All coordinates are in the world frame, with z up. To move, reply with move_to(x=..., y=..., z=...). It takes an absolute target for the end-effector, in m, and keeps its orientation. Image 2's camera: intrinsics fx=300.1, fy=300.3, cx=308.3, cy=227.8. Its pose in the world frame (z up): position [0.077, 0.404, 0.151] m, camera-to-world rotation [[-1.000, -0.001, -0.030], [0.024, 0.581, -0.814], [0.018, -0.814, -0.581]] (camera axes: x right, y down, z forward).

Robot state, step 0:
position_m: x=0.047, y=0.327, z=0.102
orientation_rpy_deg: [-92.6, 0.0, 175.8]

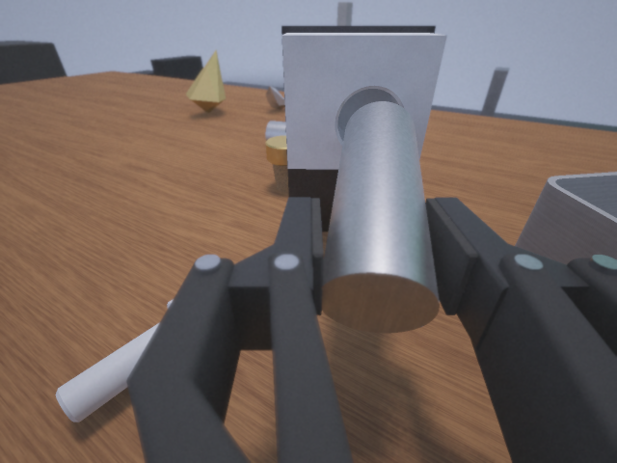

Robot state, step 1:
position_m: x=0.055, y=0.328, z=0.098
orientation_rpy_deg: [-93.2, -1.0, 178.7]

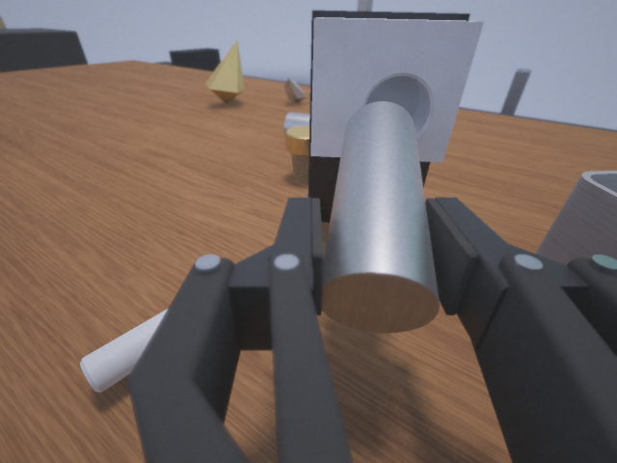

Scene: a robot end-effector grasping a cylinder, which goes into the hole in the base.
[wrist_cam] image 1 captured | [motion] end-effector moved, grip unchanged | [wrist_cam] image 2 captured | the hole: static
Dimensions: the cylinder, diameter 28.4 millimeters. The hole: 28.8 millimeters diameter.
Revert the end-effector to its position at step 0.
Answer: move_to(x=0.047, y=0.327, z=0.102)

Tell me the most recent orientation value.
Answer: [-93.2, -1.0, 178.7]
